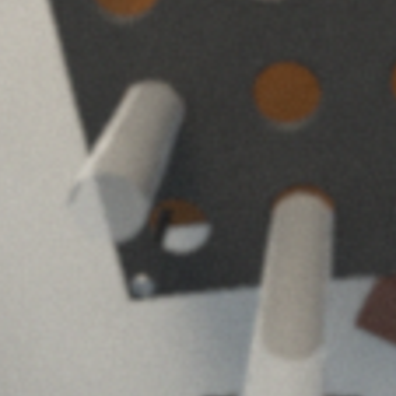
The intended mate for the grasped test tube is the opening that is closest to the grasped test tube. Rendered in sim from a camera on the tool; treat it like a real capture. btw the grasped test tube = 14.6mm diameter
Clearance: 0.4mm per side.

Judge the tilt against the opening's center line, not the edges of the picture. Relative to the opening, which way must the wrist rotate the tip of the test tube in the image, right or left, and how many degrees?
Left, 2 degrees
